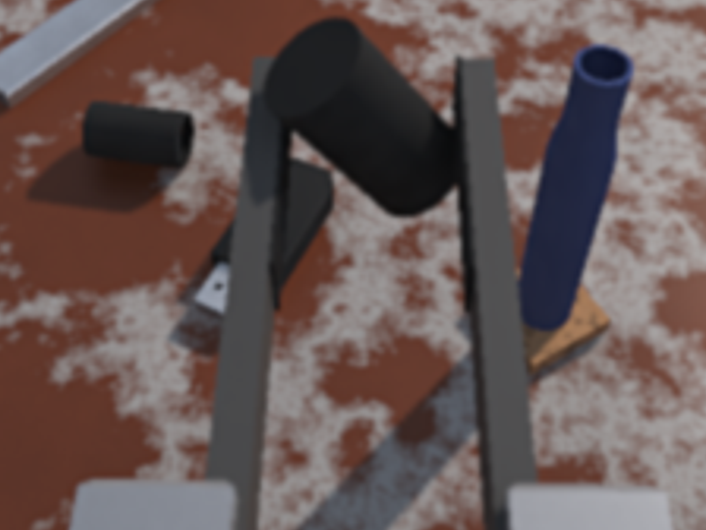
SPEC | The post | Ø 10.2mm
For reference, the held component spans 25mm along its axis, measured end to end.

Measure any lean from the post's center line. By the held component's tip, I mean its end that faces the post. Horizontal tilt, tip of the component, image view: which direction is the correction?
Left

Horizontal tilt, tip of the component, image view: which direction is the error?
Right

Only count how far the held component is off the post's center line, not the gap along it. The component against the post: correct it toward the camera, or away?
away

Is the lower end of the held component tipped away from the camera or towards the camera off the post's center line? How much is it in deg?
Away, 10.8°

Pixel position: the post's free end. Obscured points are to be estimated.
(604, 64)

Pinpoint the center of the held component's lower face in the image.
(420, 172)

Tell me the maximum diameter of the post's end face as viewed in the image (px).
61 px

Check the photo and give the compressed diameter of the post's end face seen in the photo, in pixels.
41 px

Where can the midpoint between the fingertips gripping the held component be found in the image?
(373, 81)

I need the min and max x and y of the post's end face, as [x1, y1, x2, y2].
[573, 43, 634, 85]

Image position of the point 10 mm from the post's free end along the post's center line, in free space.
(615, 19)

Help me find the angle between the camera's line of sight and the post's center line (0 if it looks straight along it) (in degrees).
47.9°

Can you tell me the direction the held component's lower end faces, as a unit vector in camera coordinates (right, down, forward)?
[0.57, 0.49, 0.66]

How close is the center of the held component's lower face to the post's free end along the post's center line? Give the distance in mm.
12.6 mm

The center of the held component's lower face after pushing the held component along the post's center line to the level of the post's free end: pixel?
(416, 227)

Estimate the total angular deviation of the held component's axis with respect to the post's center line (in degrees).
34.1°
